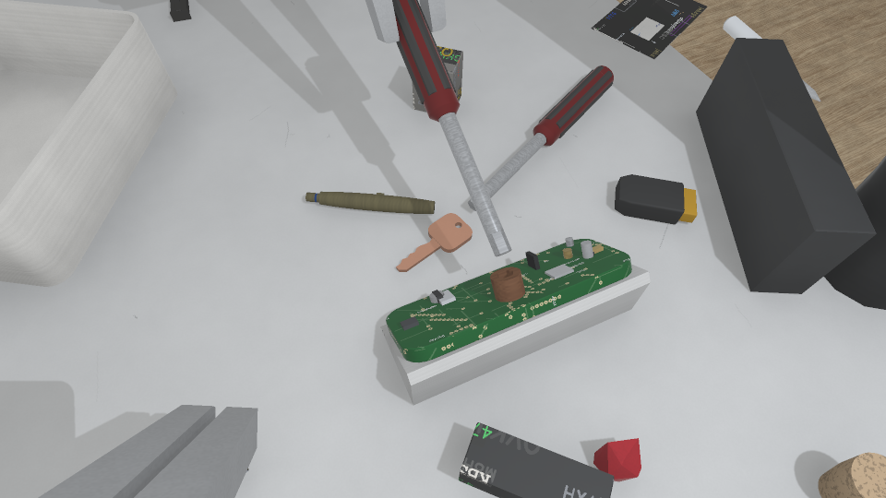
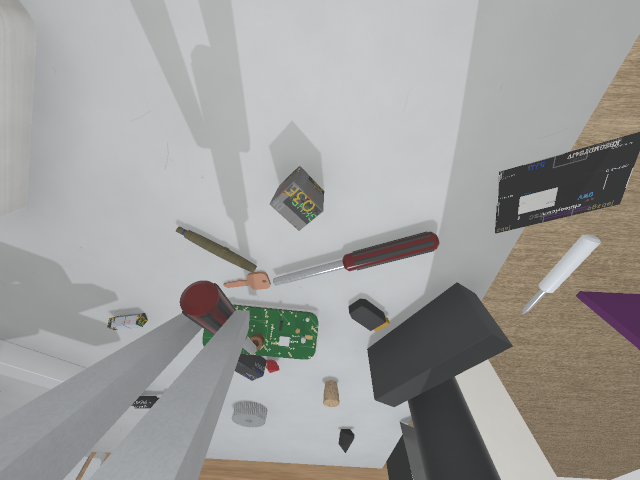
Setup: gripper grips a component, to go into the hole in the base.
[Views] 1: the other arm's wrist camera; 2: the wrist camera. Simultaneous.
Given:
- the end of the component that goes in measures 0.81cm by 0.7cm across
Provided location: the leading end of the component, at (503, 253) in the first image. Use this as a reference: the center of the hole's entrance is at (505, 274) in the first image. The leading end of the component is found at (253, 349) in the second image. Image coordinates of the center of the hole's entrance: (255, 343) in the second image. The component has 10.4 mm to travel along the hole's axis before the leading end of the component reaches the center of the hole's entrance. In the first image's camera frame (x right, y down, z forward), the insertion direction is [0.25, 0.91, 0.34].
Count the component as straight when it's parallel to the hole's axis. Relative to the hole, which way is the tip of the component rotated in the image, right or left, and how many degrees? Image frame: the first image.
Right, 9 degrees

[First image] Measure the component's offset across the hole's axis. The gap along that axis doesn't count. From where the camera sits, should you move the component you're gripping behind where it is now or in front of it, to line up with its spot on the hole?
Behind

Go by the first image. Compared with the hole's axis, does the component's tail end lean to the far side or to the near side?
Far side
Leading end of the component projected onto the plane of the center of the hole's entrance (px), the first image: (508, 274)
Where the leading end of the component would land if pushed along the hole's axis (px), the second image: (255, 346)
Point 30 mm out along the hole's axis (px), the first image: (490, 213)
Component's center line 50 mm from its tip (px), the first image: (462, 153)
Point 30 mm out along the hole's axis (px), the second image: (246, 355)
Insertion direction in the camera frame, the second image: [-0.04, 0.11, 0.99]
